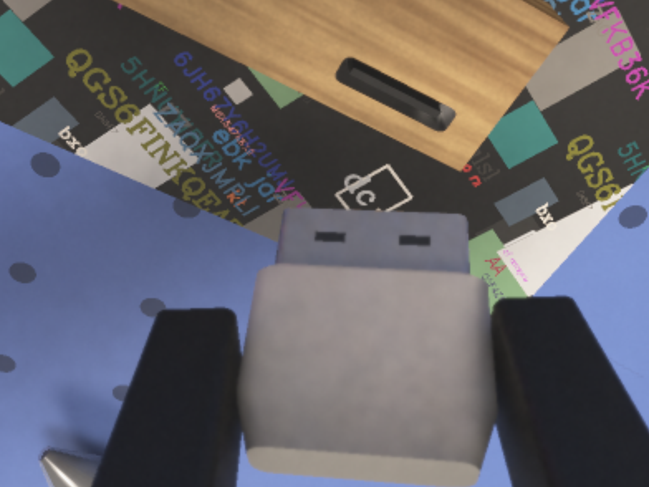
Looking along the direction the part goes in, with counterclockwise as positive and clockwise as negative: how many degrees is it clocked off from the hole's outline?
31°
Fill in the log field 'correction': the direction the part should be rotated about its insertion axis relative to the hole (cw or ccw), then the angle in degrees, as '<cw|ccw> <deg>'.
cw 31
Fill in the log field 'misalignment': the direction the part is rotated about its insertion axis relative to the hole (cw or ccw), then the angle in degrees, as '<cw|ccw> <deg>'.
ccw 31
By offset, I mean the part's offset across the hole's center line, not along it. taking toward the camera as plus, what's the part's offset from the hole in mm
+4.0 mm
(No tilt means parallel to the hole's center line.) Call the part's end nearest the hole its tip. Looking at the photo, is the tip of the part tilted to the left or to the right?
To the right.
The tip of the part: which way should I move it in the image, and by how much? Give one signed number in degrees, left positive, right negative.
9°
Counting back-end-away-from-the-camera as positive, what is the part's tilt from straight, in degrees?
15 degrees
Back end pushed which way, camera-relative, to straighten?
Toward the camera.
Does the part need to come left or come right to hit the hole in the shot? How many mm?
Right, 6.6 mm
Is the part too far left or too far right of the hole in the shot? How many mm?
Left, 6.6 mm
